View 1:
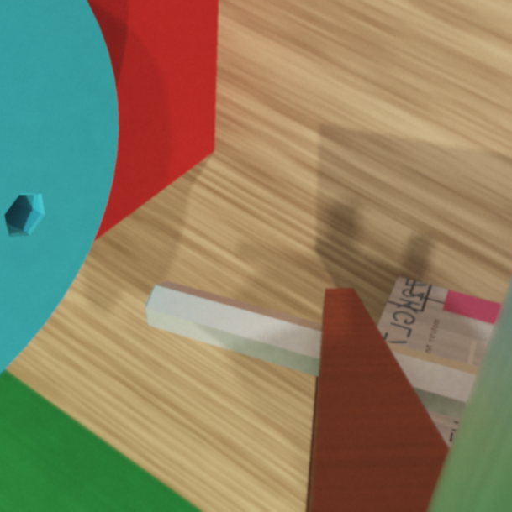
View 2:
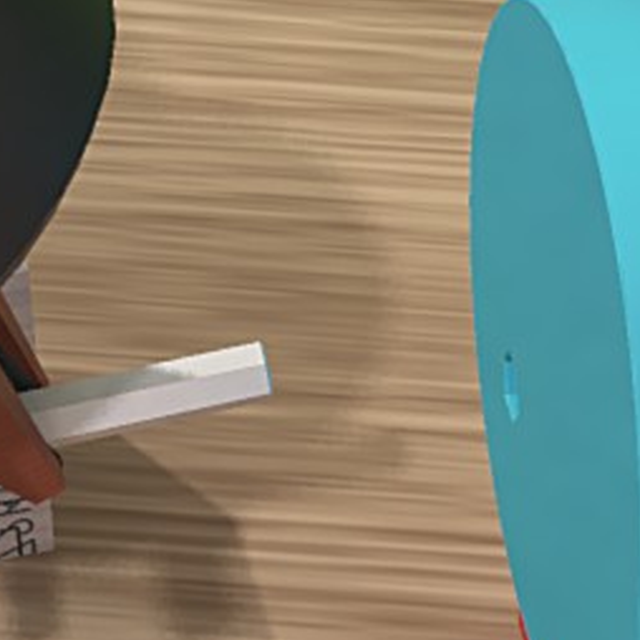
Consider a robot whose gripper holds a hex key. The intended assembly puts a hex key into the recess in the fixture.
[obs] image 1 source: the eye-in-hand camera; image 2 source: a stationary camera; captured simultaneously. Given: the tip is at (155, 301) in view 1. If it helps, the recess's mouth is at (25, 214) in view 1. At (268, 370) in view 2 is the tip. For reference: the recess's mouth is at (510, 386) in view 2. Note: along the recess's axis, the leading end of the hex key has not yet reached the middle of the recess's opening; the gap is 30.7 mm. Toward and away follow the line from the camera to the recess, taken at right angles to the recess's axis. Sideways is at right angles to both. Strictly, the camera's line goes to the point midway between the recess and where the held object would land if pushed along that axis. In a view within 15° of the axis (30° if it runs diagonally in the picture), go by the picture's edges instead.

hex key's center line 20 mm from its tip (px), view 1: (268, 334)
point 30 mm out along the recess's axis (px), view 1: (160, 271)
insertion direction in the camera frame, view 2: [0.98, -0.08, 0.16]
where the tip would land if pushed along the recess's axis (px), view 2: (505, 347)
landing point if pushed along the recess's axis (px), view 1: (18, 241)

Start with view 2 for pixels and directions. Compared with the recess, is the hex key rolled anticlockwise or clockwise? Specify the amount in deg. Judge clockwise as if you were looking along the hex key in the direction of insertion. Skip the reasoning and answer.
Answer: 1.5° anticlockwise

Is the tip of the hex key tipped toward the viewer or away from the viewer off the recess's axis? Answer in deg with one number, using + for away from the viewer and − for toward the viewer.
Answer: -2.4

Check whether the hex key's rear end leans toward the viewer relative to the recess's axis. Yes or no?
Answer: no

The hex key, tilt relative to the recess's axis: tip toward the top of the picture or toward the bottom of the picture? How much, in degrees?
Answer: 6.5° up

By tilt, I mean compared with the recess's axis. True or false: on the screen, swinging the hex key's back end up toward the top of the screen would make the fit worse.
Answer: False

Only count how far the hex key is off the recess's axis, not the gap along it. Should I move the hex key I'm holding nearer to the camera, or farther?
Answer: I should move it nearer.

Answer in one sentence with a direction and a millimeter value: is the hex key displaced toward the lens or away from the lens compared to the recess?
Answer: It is displaced 1.2 mm away from the lens.

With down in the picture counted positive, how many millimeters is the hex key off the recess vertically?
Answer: -5.1 mm
